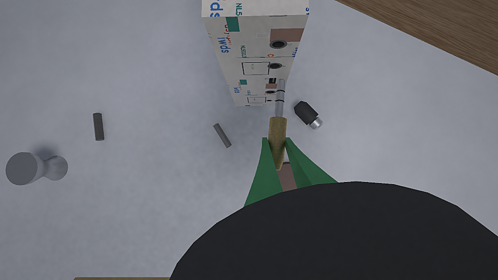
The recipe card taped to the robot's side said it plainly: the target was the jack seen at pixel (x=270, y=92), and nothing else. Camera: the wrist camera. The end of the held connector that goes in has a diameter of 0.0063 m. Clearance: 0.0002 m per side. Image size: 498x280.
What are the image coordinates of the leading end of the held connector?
[281, 80]

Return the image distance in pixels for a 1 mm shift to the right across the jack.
1.1

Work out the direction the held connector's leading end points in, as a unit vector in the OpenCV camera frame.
[0.10, -0.98, 0.19]

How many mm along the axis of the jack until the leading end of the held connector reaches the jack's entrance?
3.5 mm

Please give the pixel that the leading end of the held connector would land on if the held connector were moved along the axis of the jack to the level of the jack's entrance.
[281, 75]

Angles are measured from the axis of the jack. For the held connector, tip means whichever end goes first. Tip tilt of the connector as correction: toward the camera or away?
As correction, the tip should be tilted 6° toward the camera.

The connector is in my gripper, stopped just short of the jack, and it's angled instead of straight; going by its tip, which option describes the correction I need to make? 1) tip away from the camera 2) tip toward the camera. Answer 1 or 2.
2

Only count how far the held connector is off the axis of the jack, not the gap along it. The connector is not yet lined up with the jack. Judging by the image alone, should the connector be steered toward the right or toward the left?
Toward the left

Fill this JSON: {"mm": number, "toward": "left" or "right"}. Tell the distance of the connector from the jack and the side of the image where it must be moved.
{"mm": 9.0, "toward": "left"}

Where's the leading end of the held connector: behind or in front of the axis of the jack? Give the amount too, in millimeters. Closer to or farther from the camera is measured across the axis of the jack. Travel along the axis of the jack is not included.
Hard to tell from this view: probably between 49.0 mm in front and 36.0 mm in front. A closer look or another angle would help.

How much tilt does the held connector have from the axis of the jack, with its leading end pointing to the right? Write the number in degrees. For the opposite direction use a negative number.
5

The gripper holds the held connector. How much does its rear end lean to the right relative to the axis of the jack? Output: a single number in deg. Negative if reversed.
-5

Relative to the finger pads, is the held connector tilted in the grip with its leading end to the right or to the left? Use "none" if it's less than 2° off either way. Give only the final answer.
right
